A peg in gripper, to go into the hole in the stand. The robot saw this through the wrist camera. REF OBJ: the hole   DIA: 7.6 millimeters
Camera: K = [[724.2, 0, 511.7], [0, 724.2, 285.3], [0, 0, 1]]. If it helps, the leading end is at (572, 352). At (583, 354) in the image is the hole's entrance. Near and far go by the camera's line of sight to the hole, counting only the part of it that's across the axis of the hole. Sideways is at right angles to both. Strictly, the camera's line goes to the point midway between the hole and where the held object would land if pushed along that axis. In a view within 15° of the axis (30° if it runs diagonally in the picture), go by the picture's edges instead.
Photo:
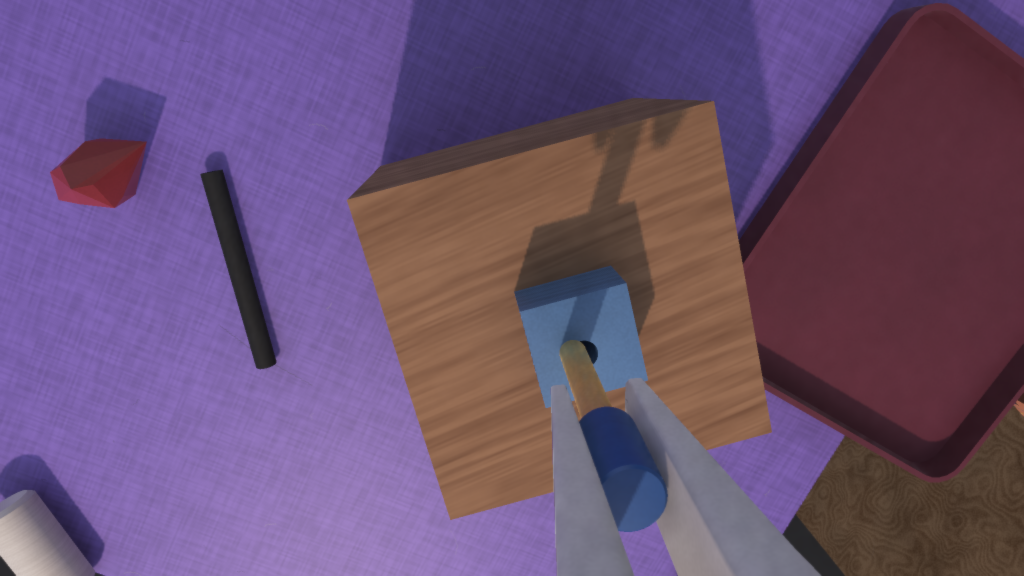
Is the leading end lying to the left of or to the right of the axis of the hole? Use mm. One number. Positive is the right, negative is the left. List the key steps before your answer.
Leading end at (572, 352), hole at (583, 354)
Gap along the axis ≈ 0.2 mm
Pushed straight in, it lands at (572, 352)
Its miss has a component of 9.2 px to the left
Scale that way ≈ 3.85 px/mm
Offset = 9.2 / 3.85 = 2.4 mm
Final answer: -2.4
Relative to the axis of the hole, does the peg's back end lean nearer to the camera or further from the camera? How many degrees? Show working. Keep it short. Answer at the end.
If it were straight, the peg would be seen about 22° from end-on
It's seen about 21° from end-on
Its back end leans 22 - 21 = 1° nearer to the camera, so its leading end points further from the camera
Final answer: nearer, 1 degree
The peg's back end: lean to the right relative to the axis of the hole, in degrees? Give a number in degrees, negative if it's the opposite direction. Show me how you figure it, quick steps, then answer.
Leading end at (572, 352)
50 mm back along its center line: (607, 441)
If it were straight, that would be at (613, 442)
The difference has a component of 4.3 px to the left
At about 5.19 px/mm, that's 4.3 / 5.19 = 0.8 mm
Its back end leans asin(0.8 / 50) = 1° that way, so its leading end points to the right
Final answer: -1
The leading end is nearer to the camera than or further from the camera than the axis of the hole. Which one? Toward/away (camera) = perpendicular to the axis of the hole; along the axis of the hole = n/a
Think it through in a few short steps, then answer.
Leading end at (572, 352), hole at (583, 354)
Gap along the axis ≈ 0.2 mm
Pushed straight in, it lands at (572, 352)
Its miss has a component of 6.7 px nearer to the camera
Scale that way ≈ 3.58 px/mm
Offset = 6.7 / 3.58 = 1.9 mm
Final answer: nearer
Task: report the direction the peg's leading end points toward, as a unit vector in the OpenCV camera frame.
[-0.05, -0.25, 0.97]
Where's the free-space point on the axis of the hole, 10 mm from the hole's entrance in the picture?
(590, 368)
